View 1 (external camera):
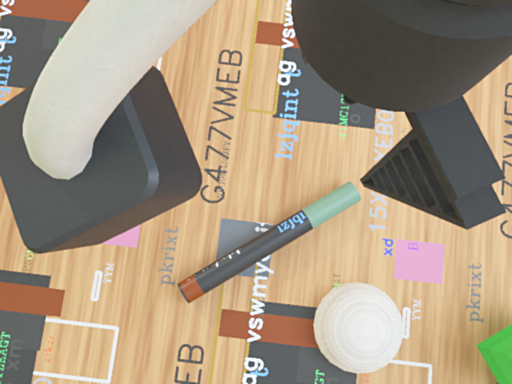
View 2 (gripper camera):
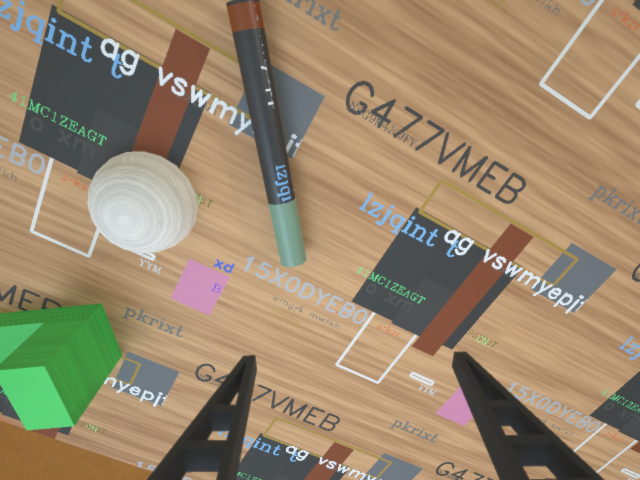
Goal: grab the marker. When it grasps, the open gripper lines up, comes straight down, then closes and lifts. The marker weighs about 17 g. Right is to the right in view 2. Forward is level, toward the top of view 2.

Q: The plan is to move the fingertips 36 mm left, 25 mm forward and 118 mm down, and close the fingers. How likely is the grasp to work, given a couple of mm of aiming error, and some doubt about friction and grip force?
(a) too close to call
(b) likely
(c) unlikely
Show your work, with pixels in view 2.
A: Open fingertips: (220, 184) and (330, 182)
Their height above the table: 8 mm
Way in: clear.
The fingers overlap it by 8 mm from their tips.
Width at the pads: 16 mm
Once gripped, the pads press on it about 5° from head-on.
Weight: about 17 g
Center of mass: (271, 148), 20 mm horizontally from the middle of where it's gripped
The pads can hold that.
Answer: b

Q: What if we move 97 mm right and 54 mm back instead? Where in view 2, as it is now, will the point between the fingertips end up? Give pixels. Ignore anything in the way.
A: (606, 472)

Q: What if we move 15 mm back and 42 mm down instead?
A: (345, 322)

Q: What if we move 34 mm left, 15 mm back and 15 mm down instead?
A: (257, 366)

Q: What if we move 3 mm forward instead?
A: (354, 353)

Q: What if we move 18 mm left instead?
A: (299, 361)

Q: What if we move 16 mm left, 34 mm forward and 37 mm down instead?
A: (305, 222)

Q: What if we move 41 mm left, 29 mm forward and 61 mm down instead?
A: (250, 211)

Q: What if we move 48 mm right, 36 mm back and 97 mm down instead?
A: (419, 294)
